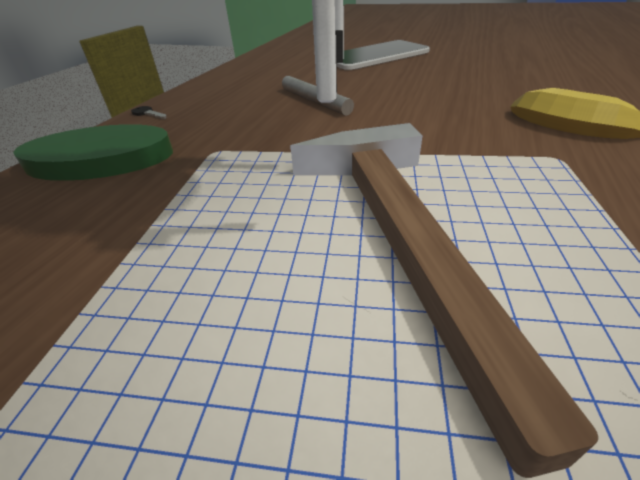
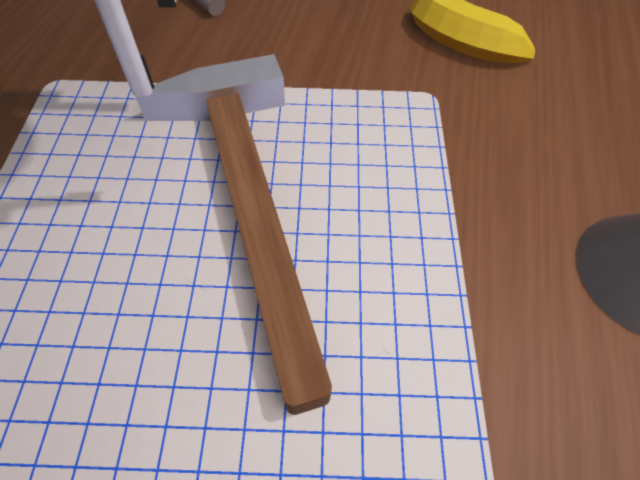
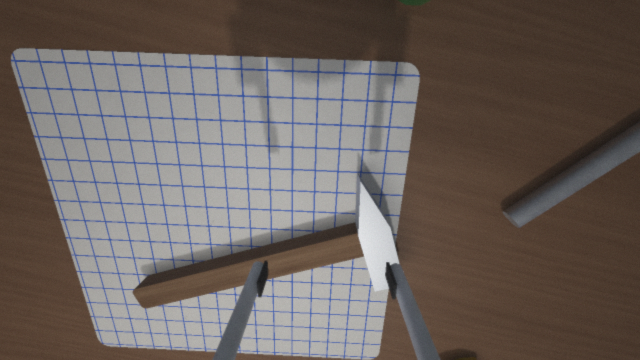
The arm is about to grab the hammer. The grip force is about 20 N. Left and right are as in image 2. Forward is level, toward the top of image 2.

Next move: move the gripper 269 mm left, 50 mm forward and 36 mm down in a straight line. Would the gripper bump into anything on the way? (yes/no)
no
